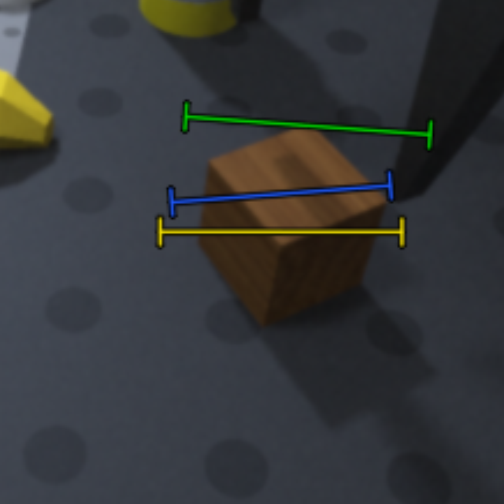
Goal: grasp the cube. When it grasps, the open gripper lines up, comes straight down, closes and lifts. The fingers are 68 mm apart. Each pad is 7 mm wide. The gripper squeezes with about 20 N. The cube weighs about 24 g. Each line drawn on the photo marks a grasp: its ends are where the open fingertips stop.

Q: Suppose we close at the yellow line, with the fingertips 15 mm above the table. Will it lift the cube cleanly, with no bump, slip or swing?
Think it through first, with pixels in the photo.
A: Open fingertips: (160, 231) and (401, 231)
Way in: clear.
The fingers overlap it by 19 mm from their tips.
Width at the pads: 40 mm
Once gripped, the pads press on it about 25° from head-on.
Weight: about 24 g
Center of mass: (287, 223), 1 mm horizontally from the middle of where it's gripped
The pads can hold that.
Answer: Yes.
